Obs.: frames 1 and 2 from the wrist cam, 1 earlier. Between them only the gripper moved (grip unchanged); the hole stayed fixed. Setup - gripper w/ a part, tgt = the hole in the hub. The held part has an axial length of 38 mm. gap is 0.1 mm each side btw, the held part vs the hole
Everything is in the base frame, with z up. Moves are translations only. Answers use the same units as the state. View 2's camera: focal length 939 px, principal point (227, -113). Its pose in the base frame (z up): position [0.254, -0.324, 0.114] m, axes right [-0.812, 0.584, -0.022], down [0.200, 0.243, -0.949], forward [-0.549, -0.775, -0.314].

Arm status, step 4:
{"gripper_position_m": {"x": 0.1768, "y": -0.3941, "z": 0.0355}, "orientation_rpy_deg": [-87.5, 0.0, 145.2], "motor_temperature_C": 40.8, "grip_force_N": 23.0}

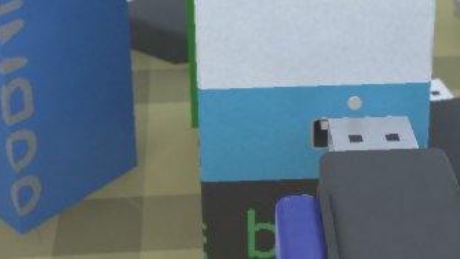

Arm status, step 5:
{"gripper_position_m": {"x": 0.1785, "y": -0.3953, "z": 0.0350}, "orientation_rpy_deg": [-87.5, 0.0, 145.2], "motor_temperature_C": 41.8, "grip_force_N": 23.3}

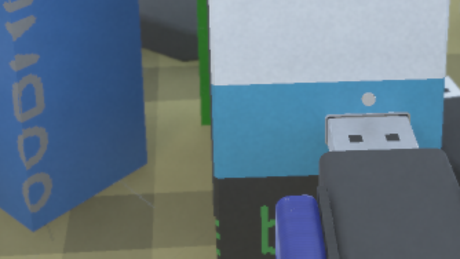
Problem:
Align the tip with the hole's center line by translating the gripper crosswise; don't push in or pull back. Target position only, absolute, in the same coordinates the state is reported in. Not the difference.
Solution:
{"x": 0.1784, "y": -0.3953, "z": 0.0350}
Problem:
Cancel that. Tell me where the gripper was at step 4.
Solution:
{"x": 0.1768, "y": -0.3941, "z": 0.0355}
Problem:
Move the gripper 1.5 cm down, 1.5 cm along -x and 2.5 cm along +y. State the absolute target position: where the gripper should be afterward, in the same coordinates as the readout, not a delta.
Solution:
{"x": 0.1635, "y": -0.3703, "z": 0.0200}
